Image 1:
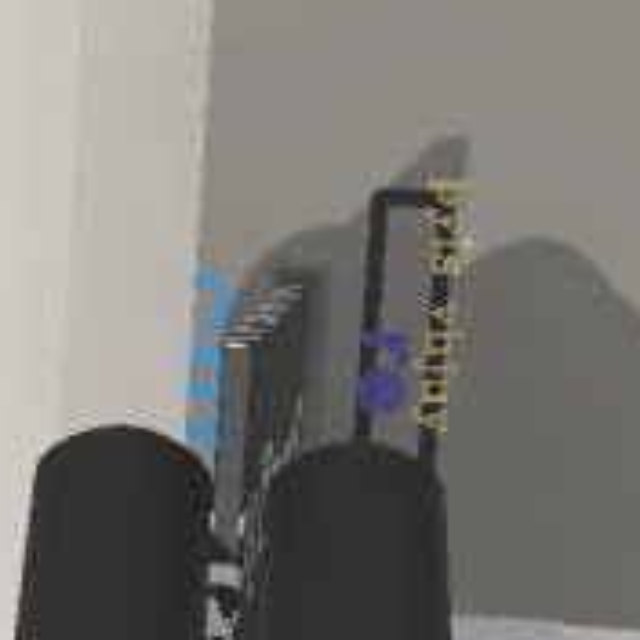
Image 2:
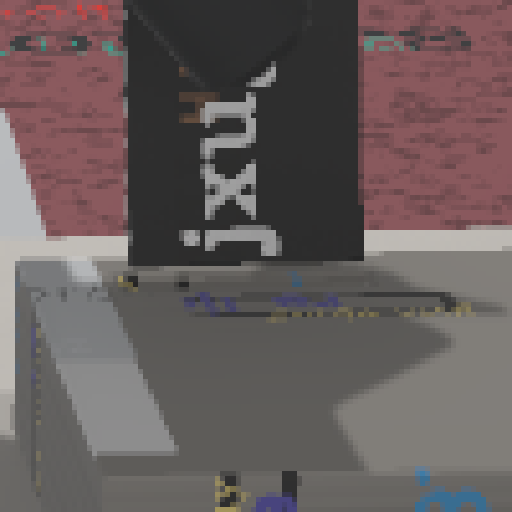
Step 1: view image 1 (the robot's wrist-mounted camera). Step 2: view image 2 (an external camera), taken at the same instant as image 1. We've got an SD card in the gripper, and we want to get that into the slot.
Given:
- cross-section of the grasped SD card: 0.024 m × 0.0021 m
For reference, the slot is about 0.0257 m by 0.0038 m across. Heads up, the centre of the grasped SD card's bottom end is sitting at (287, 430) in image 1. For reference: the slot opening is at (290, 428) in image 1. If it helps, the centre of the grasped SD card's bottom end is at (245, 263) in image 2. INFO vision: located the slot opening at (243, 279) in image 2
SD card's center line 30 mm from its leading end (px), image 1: (230, 519)
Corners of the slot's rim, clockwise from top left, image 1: (277, 269), (324, 272), (302, 584), (255, 581)
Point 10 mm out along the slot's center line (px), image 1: (295, 454)
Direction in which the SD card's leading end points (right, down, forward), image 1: [0.16, -0.12, 0.98]
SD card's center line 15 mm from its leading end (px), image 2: (242, 118)
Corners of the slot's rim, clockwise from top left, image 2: (116, 276), (363, 270), (371, 282), (121, 287)
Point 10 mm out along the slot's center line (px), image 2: (245, 186)
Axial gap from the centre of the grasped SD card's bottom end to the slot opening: 2 mm
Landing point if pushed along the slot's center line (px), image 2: (244, 278)
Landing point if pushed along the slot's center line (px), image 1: (286, 426)
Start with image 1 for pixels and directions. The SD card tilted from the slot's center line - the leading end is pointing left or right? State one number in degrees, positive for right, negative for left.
+9
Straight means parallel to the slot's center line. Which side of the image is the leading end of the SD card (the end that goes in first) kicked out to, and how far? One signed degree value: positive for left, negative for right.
-9°
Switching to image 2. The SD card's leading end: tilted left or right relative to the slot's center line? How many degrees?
Right, 2 degrees
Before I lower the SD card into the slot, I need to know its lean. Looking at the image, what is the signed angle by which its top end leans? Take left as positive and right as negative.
2°
